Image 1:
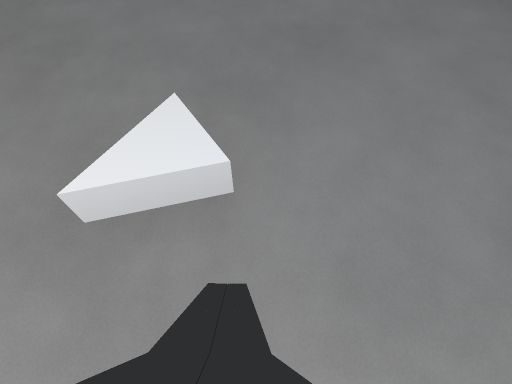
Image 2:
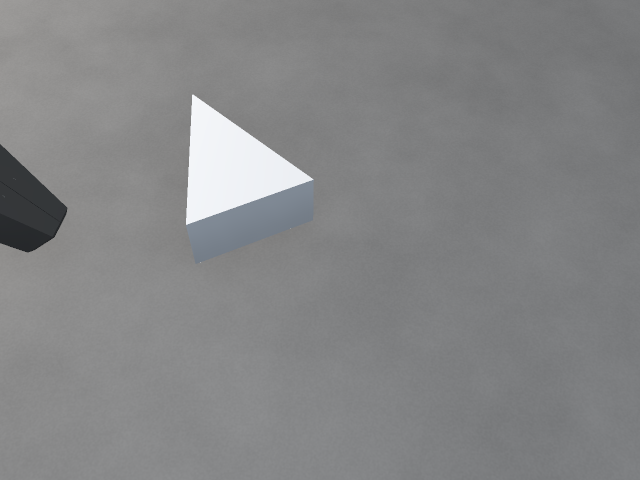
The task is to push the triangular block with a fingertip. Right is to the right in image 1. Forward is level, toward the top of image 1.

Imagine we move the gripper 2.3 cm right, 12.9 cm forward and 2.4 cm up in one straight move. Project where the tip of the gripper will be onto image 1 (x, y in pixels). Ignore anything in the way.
[285, 9]

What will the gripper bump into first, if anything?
Nothing
